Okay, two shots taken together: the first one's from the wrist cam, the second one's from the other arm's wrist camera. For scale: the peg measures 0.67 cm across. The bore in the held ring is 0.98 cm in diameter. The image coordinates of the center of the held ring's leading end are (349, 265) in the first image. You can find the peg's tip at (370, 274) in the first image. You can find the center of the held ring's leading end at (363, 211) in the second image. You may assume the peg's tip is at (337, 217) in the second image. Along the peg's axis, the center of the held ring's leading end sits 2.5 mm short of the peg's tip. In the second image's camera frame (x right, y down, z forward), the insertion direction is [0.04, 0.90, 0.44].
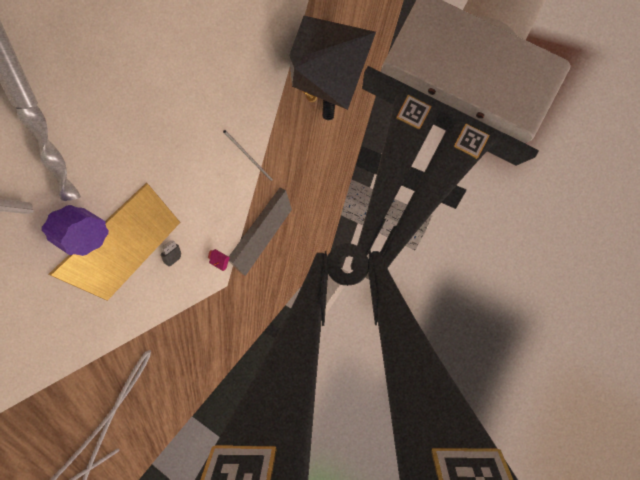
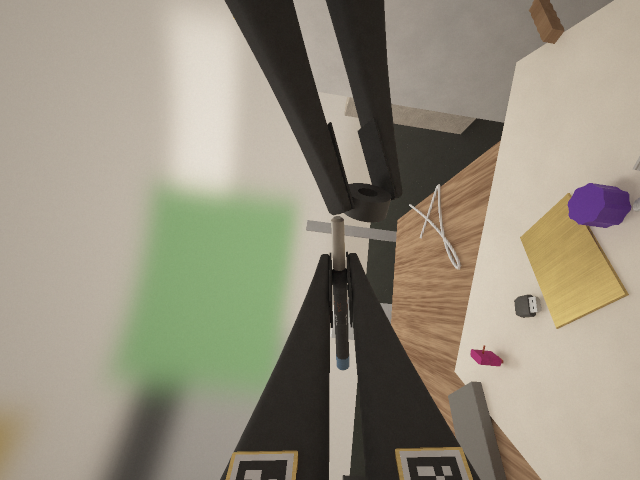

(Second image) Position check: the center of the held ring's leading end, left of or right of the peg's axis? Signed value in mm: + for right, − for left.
13.3

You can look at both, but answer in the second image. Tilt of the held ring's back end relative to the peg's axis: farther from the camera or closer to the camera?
closer

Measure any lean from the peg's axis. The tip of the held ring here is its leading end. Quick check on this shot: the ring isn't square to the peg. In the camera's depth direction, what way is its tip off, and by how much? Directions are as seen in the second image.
Away from the camera, 4°

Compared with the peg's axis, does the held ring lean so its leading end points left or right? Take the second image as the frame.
left

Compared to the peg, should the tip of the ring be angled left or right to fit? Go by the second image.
Right.

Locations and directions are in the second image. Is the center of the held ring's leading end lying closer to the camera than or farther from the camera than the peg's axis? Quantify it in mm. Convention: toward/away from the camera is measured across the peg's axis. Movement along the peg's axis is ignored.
1.3 mm farther
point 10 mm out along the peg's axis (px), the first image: (371, 276)
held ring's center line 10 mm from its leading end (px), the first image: (347, 264)
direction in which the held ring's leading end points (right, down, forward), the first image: [0.18, 0.15, 0.97]
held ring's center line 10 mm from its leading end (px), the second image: (367, 193)
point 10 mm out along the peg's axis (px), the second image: (336, 198)
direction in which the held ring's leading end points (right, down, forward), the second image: [-0.15, 0.85, 0.50]
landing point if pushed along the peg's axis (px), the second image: (363, 216)
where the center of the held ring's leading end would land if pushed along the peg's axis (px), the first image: (349, 264)

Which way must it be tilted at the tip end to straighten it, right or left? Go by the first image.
left

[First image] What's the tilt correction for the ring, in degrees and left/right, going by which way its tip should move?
8° left
